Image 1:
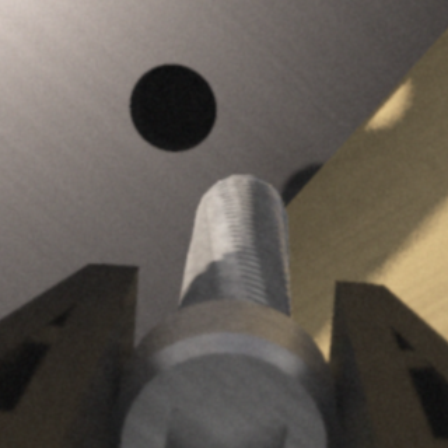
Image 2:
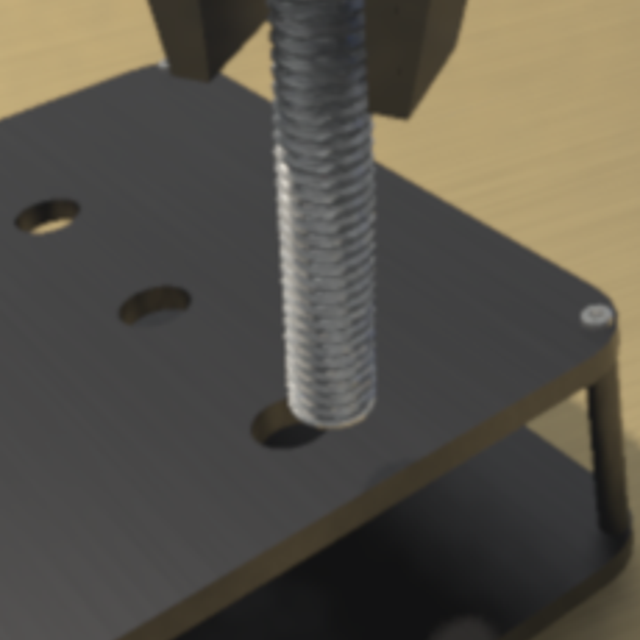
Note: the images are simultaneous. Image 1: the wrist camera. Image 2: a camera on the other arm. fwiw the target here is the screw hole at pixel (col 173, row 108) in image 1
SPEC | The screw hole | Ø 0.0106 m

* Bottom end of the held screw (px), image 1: [242, 217]
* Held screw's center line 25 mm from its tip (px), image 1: [237, 283]
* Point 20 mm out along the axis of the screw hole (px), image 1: [127, 135]
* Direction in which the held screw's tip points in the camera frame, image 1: [-0.07, -0.23, 0.97]
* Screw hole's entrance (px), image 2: [291, 422]
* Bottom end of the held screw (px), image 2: [332, 401]
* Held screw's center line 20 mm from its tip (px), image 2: [328, 260]
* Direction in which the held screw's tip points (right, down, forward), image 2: [-0.08, 0.78, 0.62]
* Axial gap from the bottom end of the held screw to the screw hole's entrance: 12 mm
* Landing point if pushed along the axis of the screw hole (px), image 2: [349, 479]
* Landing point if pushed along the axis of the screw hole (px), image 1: [261, 195]
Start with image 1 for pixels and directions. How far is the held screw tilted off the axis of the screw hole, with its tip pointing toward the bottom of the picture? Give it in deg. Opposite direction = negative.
-2
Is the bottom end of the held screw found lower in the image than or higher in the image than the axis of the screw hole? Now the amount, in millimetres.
Lower, 10 mm
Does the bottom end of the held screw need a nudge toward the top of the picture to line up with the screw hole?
Yes
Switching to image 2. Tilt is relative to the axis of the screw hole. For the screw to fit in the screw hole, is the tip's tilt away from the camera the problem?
Yes
